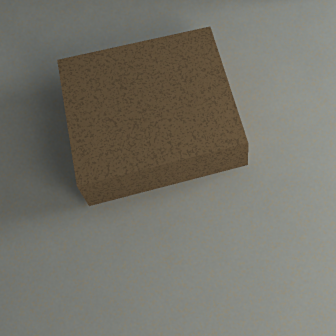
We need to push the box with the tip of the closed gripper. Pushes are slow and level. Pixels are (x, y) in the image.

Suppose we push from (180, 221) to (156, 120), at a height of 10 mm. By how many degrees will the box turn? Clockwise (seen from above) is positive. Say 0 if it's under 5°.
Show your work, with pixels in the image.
In the image, it goes mostly up.
The center of mass is at (152, 112). Projected to the push's height, it's at (153, 117).
The push's line passes through the center of mass.
Pushing up, through the center of mass, slides it with almost no turn.
Answer: 0
